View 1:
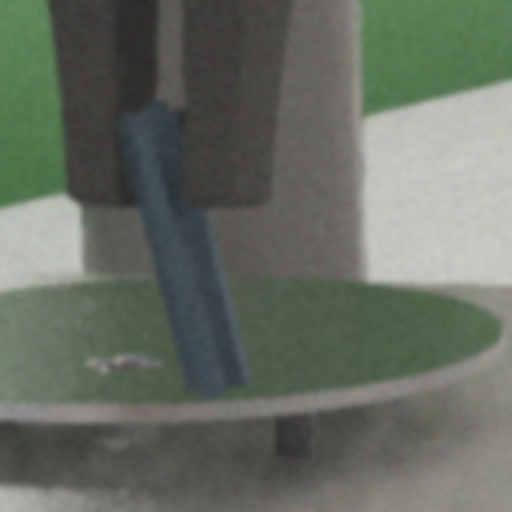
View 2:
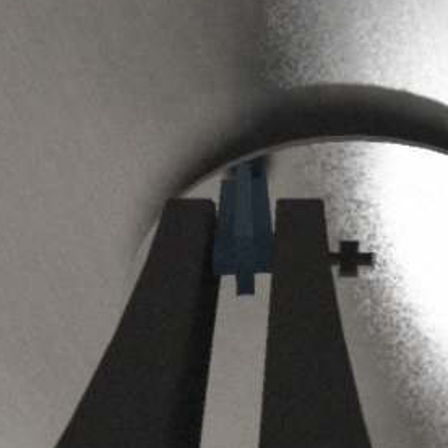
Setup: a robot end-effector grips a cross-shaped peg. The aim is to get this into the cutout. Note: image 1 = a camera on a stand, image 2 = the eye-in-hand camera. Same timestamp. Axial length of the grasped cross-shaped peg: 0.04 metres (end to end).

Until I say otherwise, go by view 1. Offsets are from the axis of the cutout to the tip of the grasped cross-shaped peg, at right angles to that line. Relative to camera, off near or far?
Near

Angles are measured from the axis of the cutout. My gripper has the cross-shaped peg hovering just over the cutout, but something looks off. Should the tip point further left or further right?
Further left.

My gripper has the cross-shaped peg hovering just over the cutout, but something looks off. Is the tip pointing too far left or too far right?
Too far right.

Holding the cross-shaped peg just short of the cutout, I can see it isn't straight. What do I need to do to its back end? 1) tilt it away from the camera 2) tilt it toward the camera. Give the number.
1

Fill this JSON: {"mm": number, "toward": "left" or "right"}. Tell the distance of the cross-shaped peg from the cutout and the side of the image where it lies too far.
{"mm": 12.8, "toward": "right"}

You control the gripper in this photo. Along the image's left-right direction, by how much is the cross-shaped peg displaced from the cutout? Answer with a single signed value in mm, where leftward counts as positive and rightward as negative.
-12.8 mm
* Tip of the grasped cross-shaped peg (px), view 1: (219, 384)
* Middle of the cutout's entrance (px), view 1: (123, 363)
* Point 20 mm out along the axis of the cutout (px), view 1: (118, 220)
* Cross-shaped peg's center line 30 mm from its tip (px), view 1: (166, 181)
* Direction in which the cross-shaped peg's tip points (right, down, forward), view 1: [0.24, 0.93, 0.29]
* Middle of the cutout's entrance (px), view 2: (349, 260)
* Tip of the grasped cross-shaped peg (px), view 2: (244, 185)
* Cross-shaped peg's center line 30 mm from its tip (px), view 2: (244, 240)
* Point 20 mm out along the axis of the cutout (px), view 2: (352, 335)
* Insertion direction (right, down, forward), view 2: [0.01, -0.44, 0.90]
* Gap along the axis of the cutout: 1.6 mm
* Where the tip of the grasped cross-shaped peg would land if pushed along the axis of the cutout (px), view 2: (245, 180)
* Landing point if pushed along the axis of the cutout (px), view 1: (219, 396)
